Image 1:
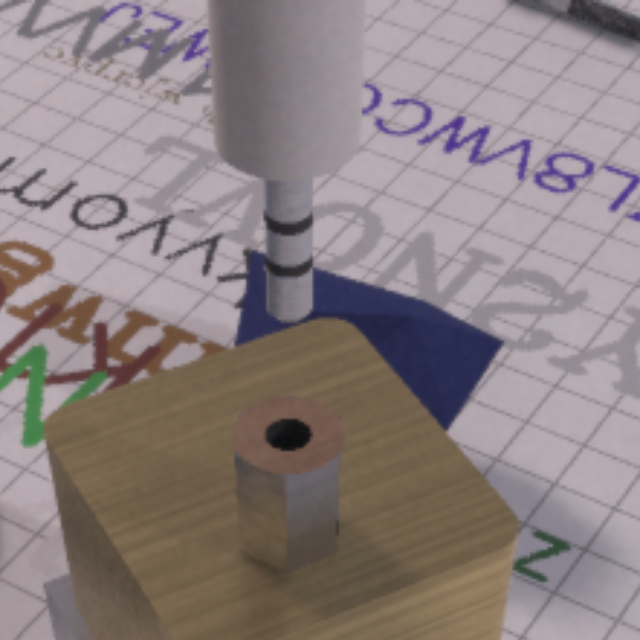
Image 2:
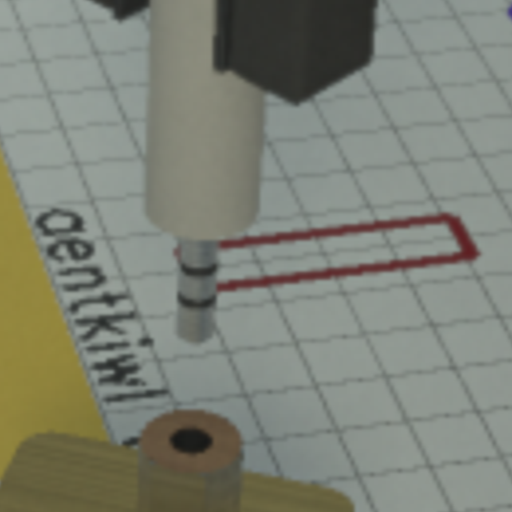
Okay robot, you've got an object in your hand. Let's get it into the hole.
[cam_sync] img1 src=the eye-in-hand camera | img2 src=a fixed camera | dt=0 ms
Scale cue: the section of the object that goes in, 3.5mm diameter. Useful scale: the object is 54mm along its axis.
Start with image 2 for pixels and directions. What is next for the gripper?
It's lined up and straight, so slide it straight in.
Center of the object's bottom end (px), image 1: (289, 311)
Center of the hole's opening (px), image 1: (288, 434)
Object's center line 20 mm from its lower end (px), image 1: (286, 49)
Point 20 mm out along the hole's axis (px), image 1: (286, 215)
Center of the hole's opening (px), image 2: (191, 441)
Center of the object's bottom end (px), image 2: (194, 335)
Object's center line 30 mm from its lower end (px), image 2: (208, 48)
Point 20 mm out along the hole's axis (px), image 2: (199, 264)
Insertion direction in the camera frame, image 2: [-0.02, 0.79, 0.61]
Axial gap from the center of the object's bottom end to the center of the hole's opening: 12 mm
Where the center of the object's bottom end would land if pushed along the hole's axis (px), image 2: (190, 439)
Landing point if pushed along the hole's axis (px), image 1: (290, 435)
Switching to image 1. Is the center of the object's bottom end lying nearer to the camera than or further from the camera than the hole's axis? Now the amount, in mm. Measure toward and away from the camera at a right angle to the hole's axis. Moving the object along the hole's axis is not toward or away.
0 mm
